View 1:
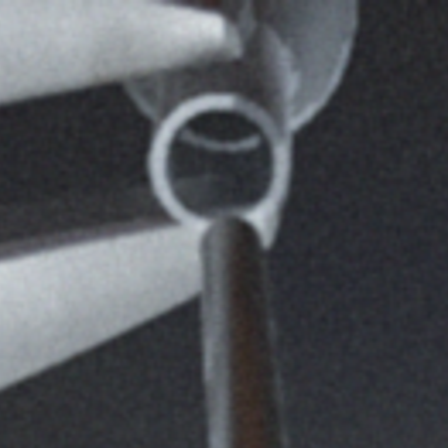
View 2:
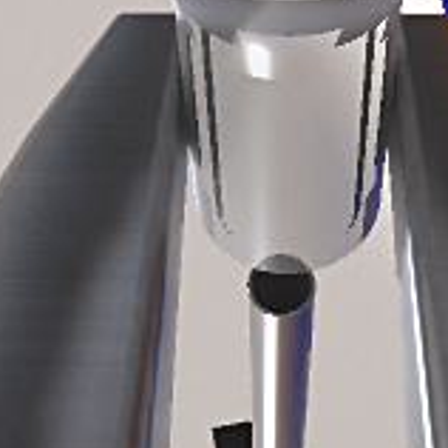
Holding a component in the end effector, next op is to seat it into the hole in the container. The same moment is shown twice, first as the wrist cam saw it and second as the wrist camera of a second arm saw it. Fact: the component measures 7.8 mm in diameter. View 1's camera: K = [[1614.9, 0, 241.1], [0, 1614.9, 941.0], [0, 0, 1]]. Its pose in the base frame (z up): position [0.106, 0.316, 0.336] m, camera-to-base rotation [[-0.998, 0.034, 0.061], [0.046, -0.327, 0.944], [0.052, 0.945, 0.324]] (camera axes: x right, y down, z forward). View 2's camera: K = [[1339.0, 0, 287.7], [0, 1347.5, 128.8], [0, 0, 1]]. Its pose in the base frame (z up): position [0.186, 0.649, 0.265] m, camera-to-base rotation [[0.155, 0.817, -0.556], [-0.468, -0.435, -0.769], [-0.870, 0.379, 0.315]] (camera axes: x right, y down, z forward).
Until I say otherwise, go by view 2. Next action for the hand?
Tilt the component's tail end 3 degrees toward the camera, pivoting on its leading end. Then slide it straight in.
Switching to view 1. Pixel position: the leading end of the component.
x=231, y=248
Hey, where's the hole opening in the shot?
x=219, y=166
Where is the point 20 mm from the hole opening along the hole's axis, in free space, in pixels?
x=215, y=234
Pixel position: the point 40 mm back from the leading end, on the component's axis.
x=246, y=421
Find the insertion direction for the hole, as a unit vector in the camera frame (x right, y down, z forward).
[0.02, -0.74, 0.68]
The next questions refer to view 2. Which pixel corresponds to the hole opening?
x=288, y=193
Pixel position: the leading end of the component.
x=281, y=285
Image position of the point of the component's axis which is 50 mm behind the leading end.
x=278, y=429
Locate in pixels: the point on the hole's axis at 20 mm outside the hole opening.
x=288, y=288
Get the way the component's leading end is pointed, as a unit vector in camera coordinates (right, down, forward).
[0.01, -0.51, -0.86]
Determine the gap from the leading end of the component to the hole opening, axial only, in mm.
23 mm
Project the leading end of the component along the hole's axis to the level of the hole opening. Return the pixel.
x=280, y=177
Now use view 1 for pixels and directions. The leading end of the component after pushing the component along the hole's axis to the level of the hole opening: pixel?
x=235, y=169
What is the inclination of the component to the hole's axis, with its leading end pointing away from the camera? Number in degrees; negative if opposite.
0
